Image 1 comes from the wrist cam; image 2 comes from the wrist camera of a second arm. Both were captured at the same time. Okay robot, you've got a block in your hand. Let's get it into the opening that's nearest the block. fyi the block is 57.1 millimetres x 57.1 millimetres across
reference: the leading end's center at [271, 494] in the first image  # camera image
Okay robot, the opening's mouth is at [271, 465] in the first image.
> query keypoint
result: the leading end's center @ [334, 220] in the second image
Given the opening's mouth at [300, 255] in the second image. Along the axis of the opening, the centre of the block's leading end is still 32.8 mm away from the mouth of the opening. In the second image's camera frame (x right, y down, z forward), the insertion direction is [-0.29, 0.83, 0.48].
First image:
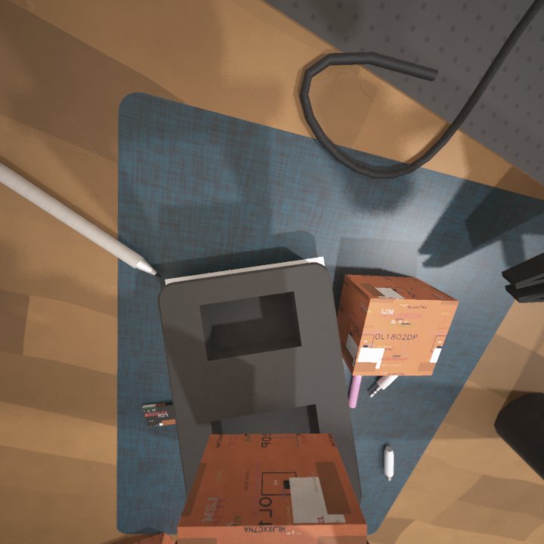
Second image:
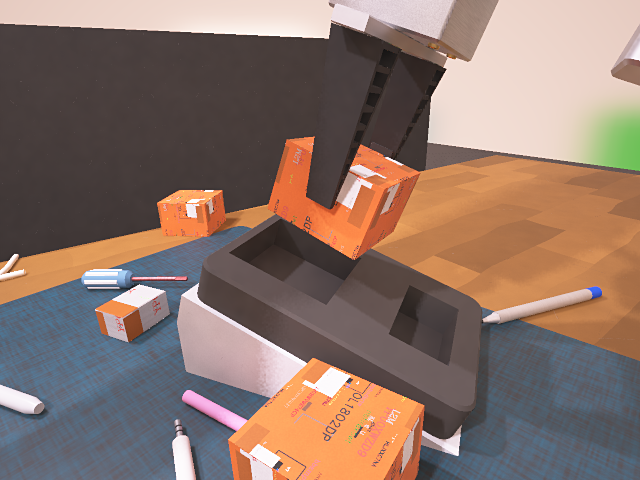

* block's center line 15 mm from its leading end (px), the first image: [271, 529]
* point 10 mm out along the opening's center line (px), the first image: [271, 479]
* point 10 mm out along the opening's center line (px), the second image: [304, 242]
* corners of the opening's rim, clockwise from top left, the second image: [228, 252], [281, 218], [361, 258], [326, 305]
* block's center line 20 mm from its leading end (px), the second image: [345, 190]
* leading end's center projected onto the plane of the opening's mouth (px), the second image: [317, 265]
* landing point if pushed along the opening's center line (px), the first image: [269, 443]

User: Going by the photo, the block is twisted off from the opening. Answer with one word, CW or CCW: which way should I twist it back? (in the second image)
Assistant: CCW

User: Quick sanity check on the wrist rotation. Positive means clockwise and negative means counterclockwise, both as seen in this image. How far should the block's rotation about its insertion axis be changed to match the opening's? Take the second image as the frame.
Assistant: -8°

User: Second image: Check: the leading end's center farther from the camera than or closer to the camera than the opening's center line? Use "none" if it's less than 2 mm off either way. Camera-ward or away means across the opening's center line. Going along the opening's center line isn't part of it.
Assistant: closer

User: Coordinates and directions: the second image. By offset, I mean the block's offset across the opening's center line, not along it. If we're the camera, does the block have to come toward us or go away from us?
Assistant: away from us

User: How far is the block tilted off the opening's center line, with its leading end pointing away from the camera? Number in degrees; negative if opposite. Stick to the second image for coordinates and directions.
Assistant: -1

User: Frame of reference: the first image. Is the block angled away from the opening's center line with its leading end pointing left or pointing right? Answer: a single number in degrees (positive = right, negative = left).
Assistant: 1
